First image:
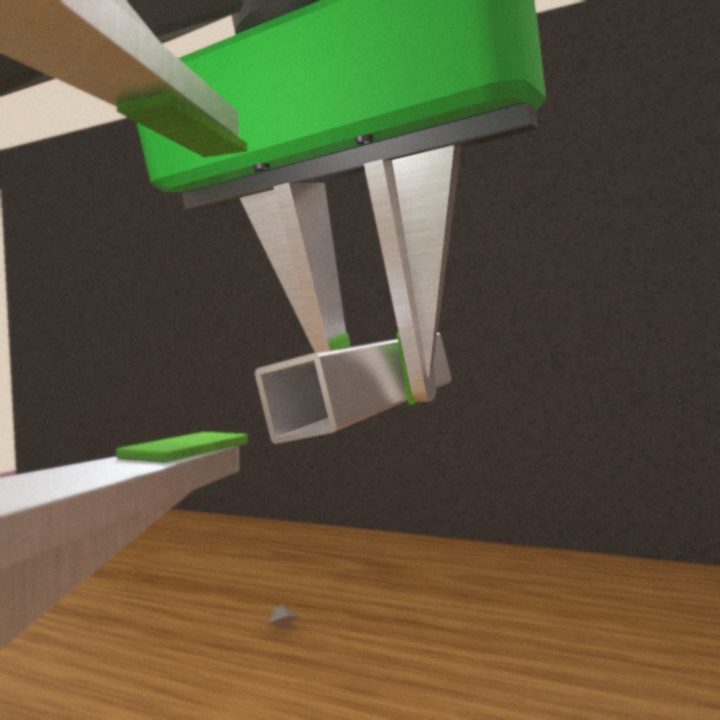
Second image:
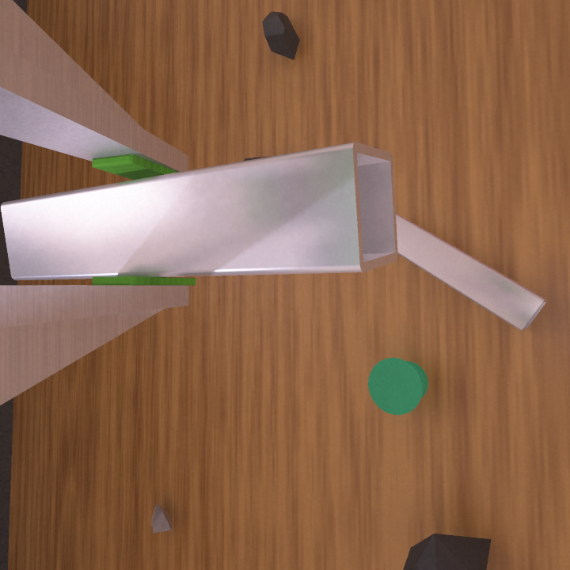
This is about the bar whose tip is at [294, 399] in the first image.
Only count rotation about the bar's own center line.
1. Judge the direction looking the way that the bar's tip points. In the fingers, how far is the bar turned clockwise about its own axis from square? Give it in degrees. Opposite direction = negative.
8
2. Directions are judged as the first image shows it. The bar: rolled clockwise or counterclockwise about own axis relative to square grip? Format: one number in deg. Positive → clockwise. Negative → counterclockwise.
-8
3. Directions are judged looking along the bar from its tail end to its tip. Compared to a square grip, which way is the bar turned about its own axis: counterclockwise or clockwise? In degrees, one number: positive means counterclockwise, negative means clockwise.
-8
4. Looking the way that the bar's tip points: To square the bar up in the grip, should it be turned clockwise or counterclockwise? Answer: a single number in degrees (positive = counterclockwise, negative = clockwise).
8
